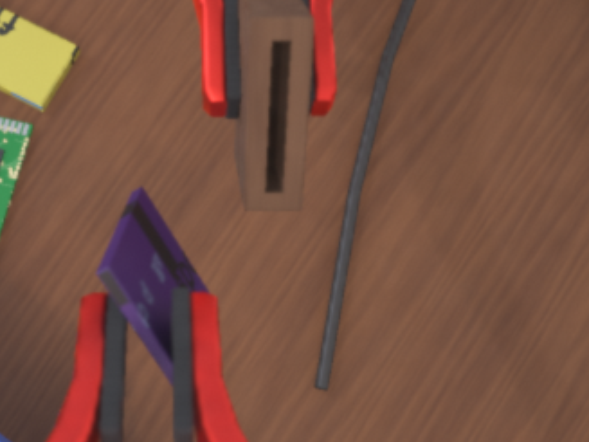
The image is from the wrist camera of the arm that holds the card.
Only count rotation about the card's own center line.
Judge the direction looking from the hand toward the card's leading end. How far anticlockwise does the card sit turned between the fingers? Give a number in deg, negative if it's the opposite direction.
31

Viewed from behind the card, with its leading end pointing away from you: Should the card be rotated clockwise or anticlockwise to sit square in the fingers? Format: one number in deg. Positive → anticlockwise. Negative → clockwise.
-31
